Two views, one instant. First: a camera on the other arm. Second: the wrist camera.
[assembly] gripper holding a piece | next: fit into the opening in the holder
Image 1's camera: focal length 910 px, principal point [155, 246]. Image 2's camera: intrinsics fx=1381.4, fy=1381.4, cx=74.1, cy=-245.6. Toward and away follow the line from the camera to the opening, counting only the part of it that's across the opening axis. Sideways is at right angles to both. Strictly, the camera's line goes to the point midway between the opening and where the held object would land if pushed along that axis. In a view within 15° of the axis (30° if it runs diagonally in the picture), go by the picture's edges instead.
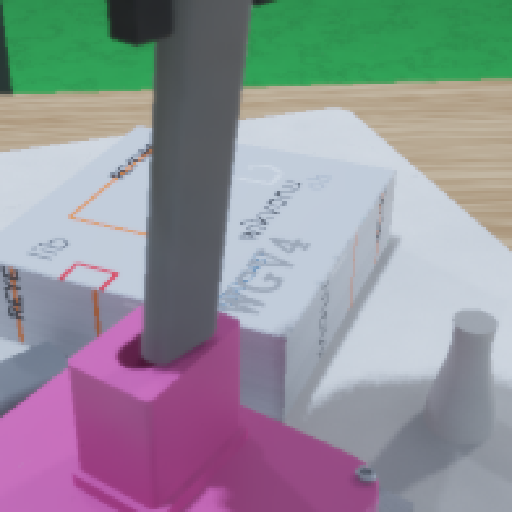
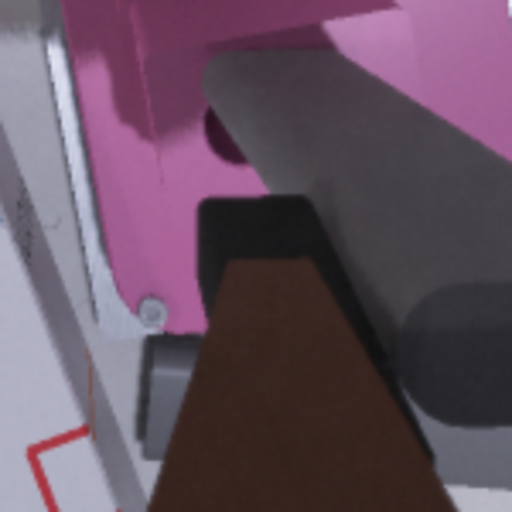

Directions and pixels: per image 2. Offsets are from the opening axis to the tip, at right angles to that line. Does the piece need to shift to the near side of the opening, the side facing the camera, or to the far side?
far
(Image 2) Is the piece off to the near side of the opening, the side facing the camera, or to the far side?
near
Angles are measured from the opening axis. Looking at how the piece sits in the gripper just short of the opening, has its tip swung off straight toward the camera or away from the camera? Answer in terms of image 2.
Its tip has swung 7° away from the camera.
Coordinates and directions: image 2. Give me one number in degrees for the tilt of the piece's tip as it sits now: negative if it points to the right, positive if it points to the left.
+4°
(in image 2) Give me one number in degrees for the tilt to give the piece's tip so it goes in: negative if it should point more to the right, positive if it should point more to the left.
-4°
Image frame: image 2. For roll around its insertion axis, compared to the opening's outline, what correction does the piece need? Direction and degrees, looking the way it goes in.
Counterclockwise 9°
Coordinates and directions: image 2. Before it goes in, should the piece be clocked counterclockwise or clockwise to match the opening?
counterclockwise
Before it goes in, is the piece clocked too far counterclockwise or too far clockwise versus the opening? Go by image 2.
clockwise
